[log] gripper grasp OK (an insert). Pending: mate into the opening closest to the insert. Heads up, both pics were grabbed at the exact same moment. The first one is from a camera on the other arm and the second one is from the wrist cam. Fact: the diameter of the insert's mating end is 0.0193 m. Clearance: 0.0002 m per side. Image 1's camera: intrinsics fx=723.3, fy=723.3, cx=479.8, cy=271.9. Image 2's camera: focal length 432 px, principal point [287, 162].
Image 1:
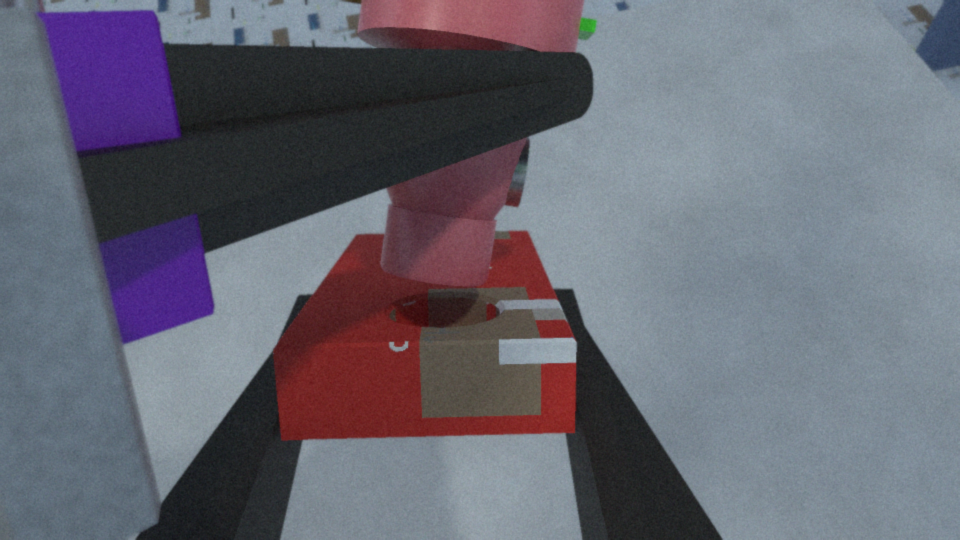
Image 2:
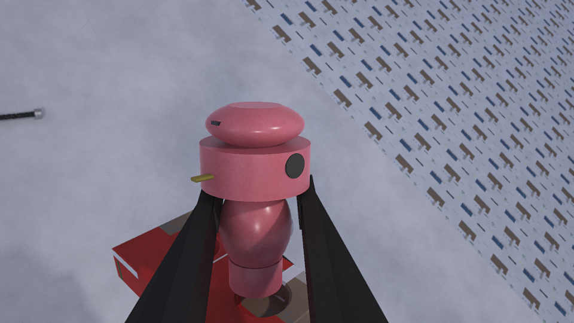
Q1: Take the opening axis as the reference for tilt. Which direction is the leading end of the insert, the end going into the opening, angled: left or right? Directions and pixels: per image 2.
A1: left
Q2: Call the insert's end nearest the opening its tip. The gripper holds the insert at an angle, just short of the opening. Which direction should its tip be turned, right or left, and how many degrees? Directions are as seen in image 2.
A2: Right, 3 degrees
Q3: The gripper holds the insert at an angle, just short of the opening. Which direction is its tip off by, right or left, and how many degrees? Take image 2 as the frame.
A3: Left, 3 degrees
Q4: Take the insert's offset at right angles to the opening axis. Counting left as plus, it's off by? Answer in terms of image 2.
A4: 2 mm
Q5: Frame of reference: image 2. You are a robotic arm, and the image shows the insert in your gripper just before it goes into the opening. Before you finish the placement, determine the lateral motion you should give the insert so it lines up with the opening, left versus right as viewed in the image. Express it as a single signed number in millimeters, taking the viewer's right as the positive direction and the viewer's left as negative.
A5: +2 mm
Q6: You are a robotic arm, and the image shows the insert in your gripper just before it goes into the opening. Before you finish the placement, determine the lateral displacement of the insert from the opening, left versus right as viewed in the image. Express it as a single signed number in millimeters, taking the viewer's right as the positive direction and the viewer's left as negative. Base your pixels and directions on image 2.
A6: -2 mm
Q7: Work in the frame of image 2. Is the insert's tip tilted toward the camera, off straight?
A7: Yes.
